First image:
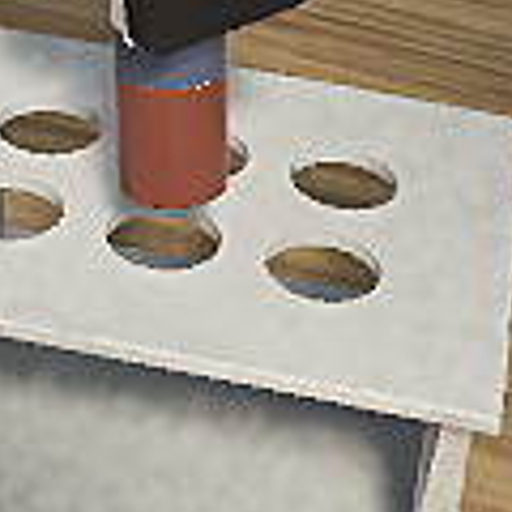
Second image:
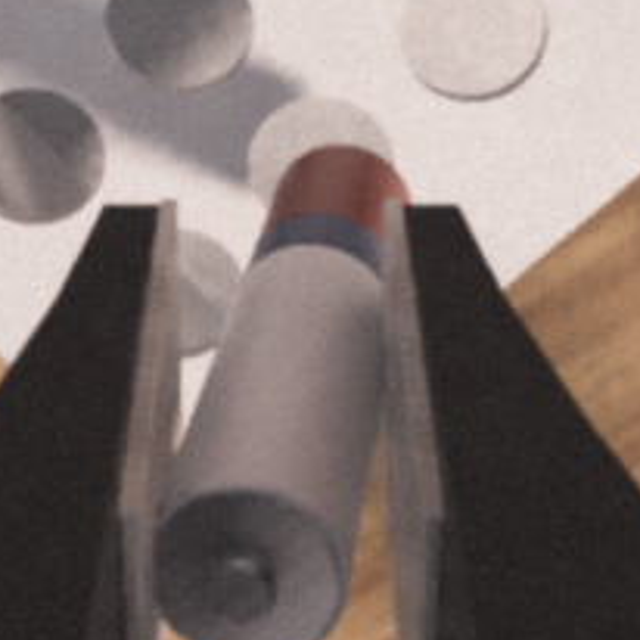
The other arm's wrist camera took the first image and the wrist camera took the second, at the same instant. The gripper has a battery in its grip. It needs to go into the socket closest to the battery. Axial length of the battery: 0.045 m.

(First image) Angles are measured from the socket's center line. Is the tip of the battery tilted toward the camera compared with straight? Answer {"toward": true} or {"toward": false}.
{"toward": true}
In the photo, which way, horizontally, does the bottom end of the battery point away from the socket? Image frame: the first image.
Right
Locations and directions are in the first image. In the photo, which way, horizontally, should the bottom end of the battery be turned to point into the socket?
Left
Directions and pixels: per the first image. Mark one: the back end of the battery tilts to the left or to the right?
left
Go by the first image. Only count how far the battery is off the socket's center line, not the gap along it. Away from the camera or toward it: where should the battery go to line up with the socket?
Away from it
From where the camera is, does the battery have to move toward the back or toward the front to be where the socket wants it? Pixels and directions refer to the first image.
back
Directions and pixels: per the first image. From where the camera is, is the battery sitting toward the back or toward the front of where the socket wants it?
front
